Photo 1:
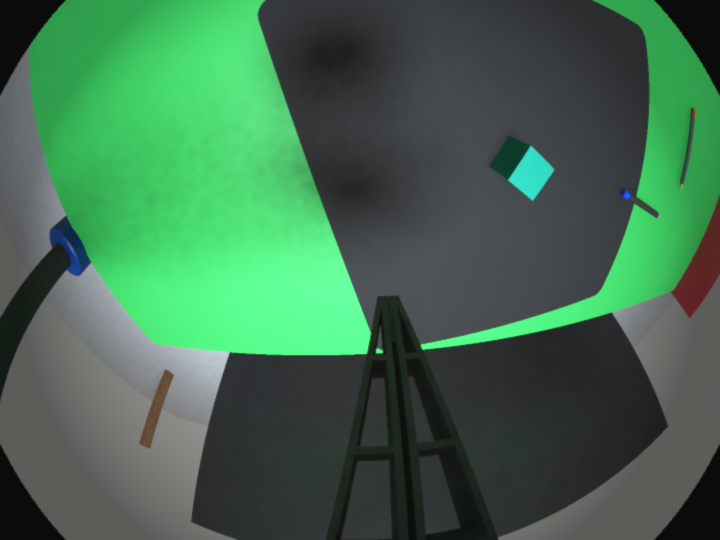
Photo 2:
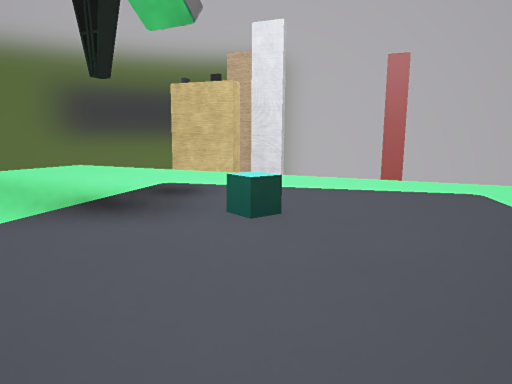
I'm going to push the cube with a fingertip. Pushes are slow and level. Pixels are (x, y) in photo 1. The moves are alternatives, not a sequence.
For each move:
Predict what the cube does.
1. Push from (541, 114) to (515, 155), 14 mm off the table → It slides, and turns counterclockwise by about 35° (seen from above).
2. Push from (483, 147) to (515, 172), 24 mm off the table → It slides, and turns counterclockwise by about 25° (seen from above).
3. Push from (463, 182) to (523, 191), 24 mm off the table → It slides, and turns counterclockwise by about 15° (seen from above).
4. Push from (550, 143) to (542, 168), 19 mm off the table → It slides, and turns clockwise by about 30° (seen from above).
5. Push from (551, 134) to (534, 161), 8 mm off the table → It slides, and turns clockwise by about 20° (seen from above).
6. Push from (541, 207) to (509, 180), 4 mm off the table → It slides, and turns clockwise by about 40° (seen from above).
